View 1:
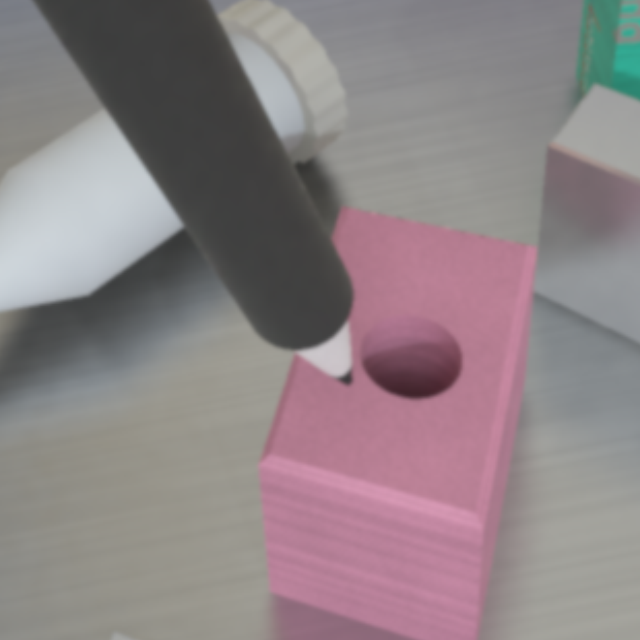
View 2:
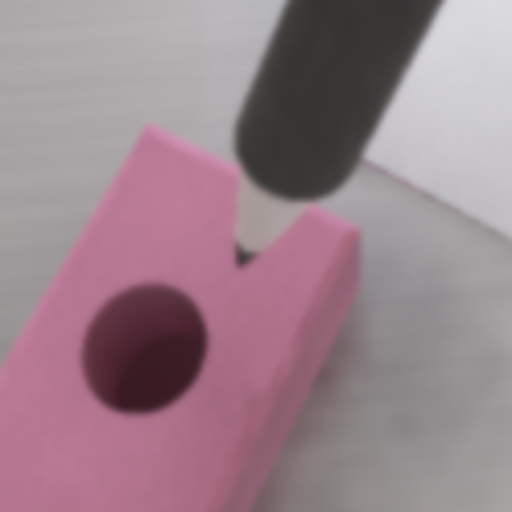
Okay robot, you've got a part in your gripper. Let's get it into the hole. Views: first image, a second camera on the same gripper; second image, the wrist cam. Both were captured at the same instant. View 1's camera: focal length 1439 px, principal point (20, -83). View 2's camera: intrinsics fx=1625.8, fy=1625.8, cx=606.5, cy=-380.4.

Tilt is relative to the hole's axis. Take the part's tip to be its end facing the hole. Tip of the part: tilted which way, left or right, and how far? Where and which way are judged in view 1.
11° to the right
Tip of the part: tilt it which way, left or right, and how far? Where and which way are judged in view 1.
11° to the left
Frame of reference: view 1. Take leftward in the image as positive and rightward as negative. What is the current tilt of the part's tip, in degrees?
-11°
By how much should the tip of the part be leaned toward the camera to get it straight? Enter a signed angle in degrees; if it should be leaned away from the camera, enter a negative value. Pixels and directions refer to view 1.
16°
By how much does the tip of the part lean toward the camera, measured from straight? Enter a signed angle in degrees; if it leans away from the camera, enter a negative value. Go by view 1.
-16°
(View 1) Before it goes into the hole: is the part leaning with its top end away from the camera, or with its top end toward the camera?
toward
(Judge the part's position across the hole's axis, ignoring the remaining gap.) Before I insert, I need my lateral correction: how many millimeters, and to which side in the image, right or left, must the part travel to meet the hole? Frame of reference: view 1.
8.0 mm, right
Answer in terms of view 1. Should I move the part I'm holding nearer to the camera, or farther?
I should move it farther.
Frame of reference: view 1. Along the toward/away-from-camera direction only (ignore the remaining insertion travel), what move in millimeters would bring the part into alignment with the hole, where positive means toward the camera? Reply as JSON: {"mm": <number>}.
{"mm": -9.2}
